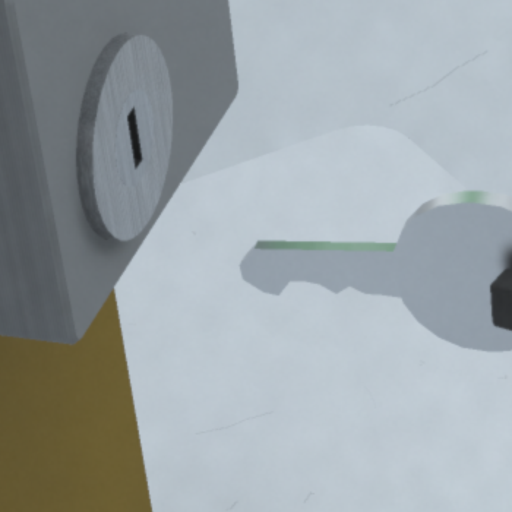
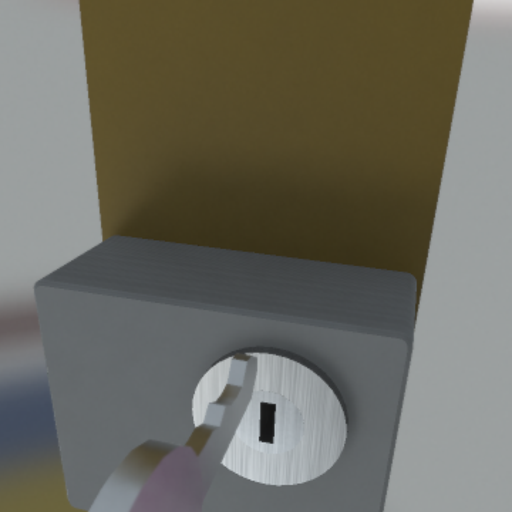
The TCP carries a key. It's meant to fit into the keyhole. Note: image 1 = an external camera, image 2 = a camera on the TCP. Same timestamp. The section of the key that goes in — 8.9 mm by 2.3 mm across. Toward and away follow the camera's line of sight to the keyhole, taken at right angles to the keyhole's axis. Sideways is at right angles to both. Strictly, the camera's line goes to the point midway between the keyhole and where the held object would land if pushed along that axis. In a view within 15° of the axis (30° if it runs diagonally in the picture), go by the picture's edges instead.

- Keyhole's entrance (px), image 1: (134, 138)
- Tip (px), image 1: (243, 268)
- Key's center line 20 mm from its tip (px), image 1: (364, 270)
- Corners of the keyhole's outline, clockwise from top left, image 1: (134, 106), (142, 159), (135, 170), (126, 116)
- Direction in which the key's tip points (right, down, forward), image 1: [-0.97, -0.02, 0.24]
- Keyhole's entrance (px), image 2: (267, 423)
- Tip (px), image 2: (250, 363)
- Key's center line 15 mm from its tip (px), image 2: (217, 425)
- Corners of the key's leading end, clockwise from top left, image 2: (243, 355), (257, 357), (257, 371), (243, 368)
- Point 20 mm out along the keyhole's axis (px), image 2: (237, 491)
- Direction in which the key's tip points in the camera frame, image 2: [0.24, -0.53, 0.81]
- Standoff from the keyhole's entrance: 15 mm
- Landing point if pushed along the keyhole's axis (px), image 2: (273, 322)
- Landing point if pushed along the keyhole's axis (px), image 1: (152, 257)
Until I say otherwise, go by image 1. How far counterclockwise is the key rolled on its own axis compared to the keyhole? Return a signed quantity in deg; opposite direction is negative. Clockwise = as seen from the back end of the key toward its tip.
-1
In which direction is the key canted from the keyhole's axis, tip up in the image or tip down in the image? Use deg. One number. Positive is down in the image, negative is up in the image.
5
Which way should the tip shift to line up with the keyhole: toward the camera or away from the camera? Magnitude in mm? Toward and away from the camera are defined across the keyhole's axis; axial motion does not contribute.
Toward, 13 mm
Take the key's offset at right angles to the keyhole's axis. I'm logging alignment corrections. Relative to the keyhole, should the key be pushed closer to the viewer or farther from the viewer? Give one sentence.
It should be pushed closer to the viewer.
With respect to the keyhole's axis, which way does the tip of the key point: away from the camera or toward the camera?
Away
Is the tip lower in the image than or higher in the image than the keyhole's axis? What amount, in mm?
Lower, 18 mm
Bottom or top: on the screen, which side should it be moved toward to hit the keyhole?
top
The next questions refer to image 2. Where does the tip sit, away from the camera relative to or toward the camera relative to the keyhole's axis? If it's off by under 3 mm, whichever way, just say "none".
Toward
